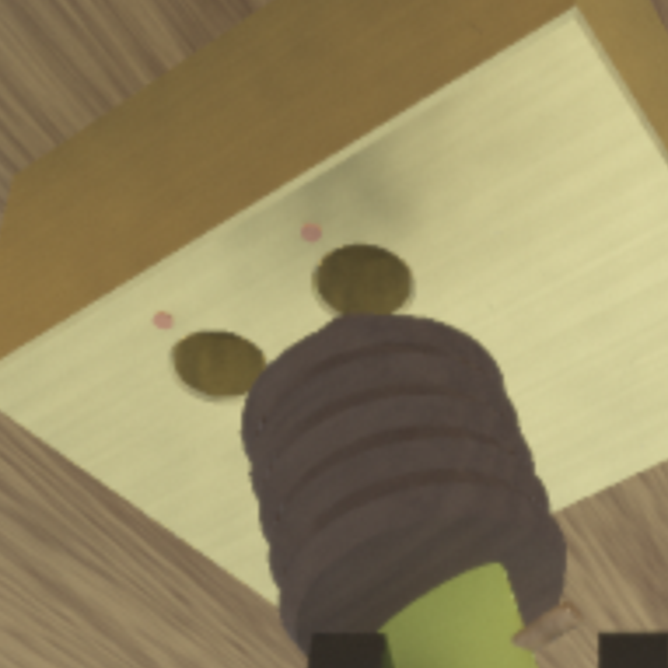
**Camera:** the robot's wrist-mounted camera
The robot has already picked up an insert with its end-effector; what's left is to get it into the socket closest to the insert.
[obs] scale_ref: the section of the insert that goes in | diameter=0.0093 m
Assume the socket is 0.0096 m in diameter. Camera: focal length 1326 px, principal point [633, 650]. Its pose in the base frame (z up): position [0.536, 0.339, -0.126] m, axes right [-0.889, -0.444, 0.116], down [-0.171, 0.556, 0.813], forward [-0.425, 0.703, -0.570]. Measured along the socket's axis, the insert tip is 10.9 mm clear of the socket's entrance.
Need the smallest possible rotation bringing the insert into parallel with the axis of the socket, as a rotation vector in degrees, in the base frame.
[-4, 11, 0]

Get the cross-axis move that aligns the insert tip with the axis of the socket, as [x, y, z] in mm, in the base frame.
[-1.1, 1.1, 0.0]

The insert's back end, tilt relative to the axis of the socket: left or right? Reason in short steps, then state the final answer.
Leading end at [356, 348]
30 mm back along its center line: [426, 584]
If it were straight, that would be at [355, 593]
The difference has a component of 71.4 px right
At about 12.06 px/mm, that's 71.4 / 12.06 = 5.9 mm
Its back end leans asin(5.9 / 30) = 11° that way, so its leading end points left
So: Right

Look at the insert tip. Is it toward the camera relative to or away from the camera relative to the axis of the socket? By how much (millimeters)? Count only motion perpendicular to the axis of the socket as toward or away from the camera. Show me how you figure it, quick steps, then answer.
Leading end at [356, 348], socket at [363, 286]
Gap along the axis ≈ 10.9 mm
Pushed straight in, it lands at [356, 275]
Its miss has a component of 10.5 px toward the camera
Scale that way ≈ 7.89 px/mm
Offset = 10.5 / 7.89 = 1.3 mm
So: Toward, 1.3 mm

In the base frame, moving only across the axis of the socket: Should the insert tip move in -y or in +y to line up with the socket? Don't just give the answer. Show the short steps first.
Move right ≈ 0.8 mm, along [-0.96, -0.29, 0.00]
Move away from the camera ≈ 1.3 mm, along [-0.29, 0.96, 0.00]
y: 0.8 × -0.29 + 1.3 × 0.96 = 1.0 mm
So: +y

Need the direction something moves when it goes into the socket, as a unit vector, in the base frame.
[0.00, 0.00, -1.00]

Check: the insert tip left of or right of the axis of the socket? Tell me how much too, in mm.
Left, 0.8 mm
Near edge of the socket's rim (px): [364, 247]
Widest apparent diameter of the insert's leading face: 92 px
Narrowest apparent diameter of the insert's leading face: 70 px
